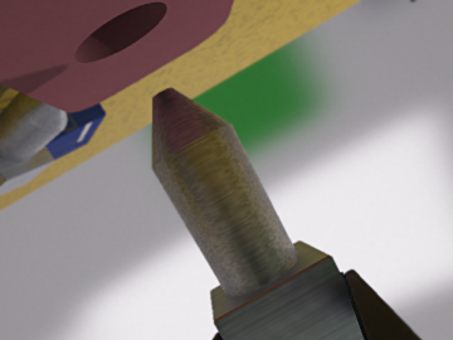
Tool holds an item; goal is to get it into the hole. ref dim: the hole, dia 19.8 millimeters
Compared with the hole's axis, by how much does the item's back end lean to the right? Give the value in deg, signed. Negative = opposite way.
-1
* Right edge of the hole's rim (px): (166, 7)
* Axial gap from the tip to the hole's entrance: 11.4 mm
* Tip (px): (162, 93)
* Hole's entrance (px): (121, 34)
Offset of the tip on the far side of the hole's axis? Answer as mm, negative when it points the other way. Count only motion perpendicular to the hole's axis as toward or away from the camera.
3.9
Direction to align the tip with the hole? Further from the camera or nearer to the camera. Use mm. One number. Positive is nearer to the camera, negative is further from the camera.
3.9
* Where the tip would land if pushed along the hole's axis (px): (129, 36)
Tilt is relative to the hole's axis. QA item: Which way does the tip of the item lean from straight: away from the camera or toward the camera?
The tip leans 4° away from the camera.
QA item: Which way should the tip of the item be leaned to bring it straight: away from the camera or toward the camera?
The tip should be leaned 4° toward the camera.
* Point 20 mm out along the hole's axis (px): (180, 134)
